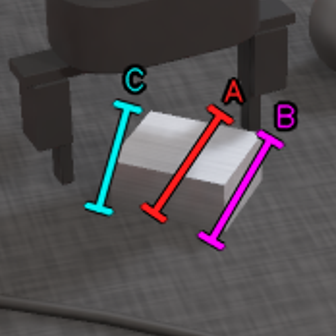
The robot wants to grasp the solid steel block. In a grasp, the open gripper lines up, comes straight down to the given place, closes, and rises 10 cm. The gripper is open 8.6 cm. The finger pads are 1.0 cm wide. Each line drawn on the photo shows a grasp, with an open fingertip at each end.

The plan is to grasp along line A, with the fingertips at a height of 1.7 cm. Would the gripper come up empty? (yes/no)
no
